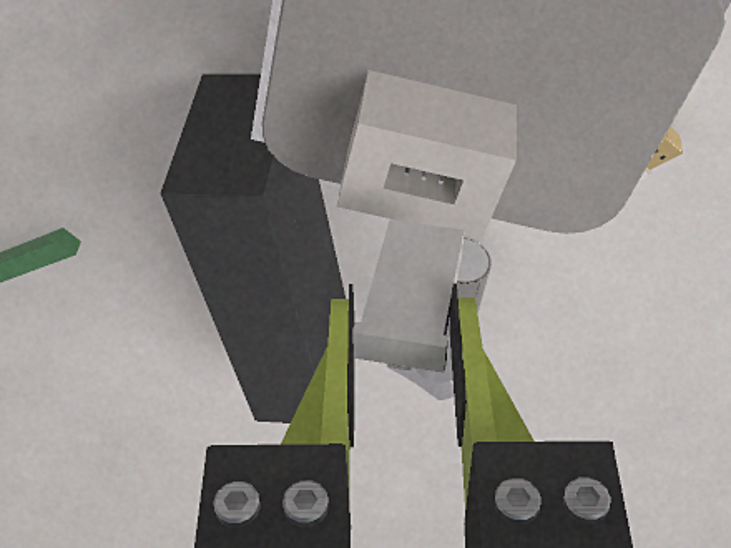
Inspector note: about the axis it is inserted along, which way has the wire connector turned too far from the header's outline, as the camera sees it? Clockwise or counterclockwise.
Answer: counterclockwise

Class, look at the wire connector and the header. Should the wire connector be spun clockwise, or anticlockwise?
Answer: clockwise

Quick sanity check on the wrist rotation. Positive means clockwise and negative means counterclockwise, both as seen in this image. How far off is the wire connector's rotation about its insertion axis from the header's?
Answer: -13°

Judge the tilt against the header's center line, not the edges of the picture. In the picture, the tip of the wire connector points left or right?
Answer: right

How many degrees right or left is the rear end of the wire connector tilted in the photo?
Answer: 5° left.

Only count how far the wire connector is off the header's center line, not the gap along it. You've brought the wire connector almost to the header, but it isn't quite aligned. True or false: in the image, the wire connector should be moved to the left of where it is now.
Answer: True

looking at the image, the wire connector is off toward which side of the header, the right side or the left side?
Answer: the right side
